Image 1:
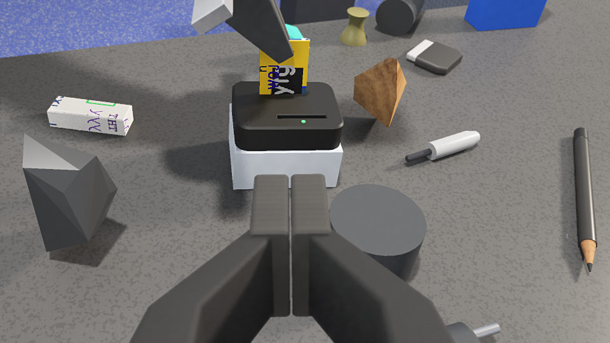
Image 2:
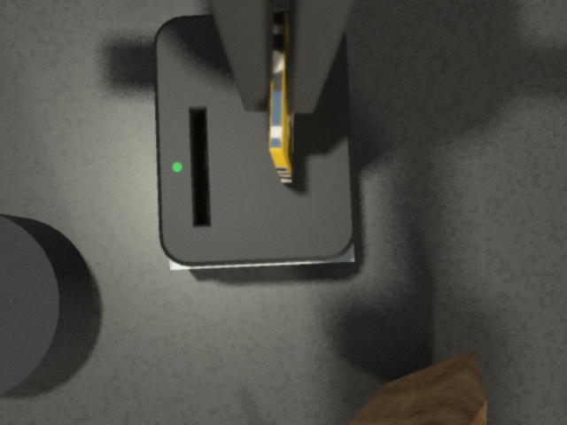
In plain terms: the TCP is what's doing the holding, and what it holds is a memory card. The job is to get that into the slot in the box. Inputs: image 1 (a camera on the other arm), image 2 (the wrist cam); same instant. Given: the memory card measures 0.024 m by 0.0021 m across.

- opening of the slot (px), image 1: (301, 116)
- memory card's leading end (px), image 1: (282, 93)
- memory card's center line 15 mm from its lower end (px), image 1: (283, 69)
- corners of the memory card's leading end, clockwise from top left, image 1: (259, 92), (305, 91), (305, 94), (259, 94)
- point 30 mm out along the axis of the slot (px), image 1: (308, 64)
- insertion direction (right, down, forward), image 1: [-0.11, 0.75, 0.66]
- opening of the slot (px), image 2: (199, 166)
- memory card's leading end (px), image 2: (288, 126)
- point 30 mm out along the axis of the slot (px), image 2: (175, 141)
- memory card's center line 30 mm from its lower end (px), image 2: (278, 82)
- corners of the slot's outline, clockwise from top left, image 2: (191, 109), (204, 108), (208, 224), (195, 224)
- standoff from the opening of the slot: 1 mm
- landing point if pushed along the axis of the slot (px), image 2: (288, 127)
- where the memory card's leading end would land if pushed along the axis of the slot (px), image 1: (282, 94)
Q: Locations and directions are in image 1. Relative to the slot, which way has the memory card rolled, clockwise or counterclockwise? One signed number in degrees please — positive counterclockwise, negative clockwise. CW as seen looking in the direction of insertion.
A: -4
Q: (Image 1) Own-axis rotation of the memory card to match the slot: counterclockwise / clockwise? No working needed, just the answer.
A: counterclockwise
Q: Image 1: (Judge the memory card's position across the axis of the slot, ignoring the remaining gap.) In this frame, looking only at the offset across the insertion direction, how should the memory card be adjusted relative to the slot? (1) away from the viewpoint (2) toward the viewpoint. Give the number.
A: 2
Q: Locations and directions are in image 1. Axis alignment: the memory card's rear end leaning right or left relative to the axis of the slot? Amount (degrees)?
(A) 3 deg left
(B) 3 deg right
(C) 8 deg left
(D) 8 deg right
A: A
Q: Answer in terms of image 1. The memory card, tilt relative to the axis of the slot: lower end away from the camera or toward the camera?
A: away
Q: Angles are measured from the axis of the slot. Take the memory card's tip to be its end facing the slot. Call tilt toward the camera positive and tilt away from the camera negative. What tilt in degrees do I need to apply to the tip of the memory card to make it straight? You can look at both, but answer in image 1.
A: +3°
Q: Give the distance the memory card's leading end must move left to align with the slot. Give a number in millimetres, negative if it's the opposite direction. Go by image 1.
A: -11
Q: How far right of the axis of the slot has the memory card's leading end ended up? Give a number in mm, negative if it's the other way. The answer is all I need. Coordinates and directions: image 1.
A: -11
